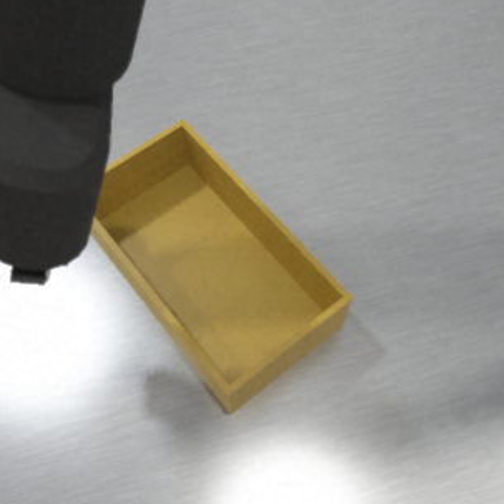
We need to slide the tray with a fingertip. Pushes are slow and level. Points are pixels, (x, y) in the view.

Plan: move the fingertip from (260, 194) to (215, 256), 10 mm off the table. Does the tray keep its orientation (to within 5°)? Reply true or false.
true
